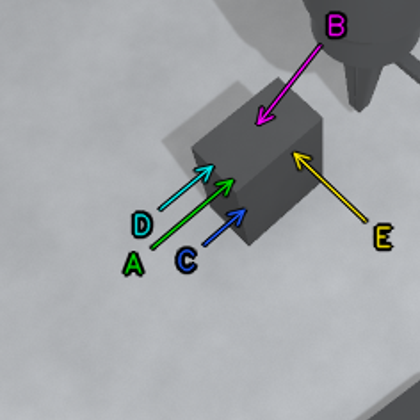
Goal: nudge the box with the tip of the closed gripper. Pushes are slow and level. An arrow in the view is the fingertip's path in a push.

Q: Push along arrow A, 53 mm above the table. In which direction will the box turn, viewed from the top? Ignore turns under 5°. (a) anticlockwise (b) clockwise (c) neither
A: c
